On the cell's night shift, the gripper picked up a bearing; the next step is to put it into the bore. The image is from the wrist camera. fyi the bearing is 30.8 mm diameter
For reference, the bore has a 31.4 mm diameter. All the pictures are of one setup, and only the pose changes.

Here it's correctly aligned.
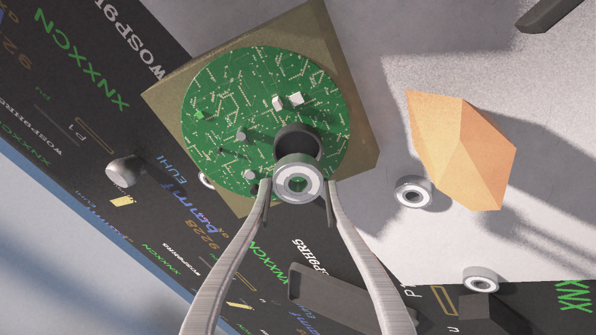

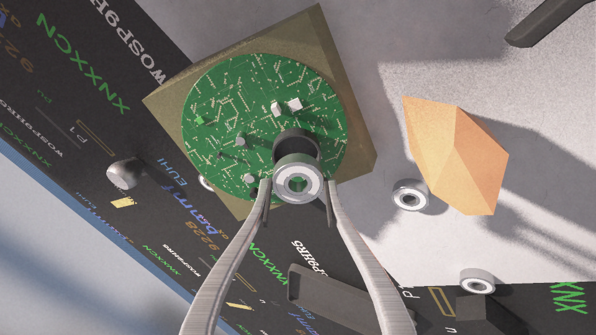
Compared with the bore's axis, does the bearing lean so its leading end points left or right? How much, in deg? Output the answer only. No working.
0°
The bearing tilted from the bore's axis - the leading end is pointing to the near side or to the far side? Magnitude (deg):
0°
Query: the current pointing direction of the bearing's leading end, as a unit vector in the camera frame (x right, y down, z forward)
[0.00, -0.55, 0.84]
